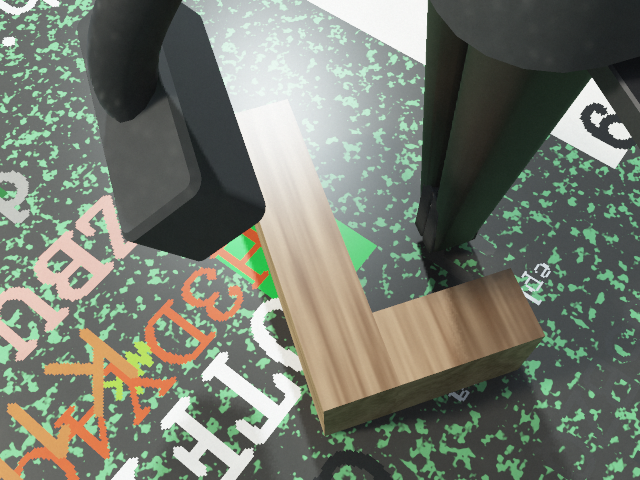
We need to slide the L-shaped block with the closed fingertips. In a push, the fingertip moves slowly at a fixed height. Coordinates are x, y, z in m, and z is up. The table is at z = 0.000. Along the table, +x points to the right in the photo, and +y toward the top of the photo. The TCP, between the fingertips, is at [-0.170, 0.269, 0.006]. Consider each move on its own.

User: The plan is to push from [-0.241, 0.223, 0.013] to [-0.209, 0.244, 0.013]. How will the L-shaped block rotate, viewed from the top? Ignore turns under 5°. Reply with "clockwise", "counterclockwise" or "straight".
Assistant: straight

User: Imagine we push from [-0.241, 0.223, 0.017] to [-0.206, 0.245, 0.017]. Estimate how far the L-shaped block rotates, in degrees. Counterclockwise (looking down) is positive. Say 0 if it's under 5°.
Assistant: 0

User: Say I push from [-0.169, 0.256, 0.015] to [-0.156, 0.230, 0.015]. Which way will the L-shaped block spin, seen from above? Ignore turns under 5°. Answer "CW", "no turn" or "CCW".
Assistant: CW

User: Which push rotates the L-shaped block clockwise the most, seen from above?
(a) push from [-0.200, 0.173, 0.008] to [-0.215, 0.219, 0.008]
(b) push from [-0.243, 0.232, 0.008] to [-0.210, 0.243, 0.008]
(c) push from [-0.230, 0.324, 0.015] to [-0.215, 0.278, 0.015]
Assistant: (a)

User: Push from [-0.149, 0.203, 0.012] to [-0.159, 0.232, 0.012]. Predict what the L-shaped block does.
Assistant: It slides, and turns counterclockwise by about 15° (seen from above).

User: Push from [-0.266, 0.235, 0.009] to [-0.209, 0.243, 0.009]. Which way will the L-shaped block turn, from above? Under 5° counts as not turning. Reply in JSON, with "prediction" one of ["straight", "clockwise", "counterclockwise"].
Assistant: {"prediction": "straight"}

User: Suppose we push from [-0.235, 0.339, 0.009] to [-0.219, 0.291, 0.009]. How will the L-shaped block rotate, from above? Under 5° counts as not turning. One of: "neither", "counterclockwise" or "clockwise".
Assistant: neither

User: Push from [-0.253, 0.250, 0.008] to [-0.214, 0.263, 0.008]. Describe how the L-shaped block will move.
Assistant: It slides, and turns clockwise by about 20° (seen from above).

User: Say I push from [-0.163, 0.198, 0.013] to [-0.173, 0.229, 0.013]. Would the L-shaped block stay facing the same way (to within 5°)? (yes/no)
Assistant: no

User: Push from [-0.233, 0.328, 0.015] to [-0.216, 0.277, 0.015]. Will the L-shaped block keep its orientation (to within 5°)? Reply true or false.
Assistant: true

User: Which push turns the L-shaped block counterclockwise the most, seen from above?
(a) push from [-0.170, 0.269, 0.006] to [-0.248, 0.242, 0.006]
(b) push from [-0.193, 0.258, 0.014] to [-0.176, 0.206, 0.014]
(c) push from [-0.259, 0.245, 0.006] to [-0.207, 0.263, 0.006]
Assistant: (a)

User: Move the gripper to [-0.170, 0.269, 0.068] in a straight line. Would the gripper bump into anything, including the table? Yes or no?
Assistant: No

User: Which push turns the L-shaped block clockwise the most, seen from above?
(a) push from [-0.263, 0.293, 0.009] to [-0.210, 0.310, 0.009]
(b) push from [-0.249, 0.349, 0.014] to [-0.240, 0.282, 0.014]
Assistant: (a)
